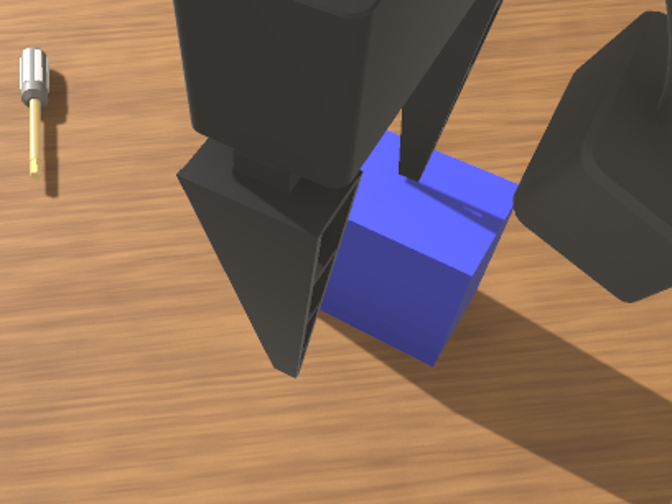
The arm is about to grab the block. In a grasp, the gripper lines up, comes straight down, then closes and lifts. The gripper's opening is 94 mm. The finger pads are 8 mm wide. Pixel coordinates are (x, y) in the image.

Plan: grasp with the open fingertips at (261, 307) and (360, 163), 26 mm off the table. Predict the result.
It's held firmly, and lifts cleanly.
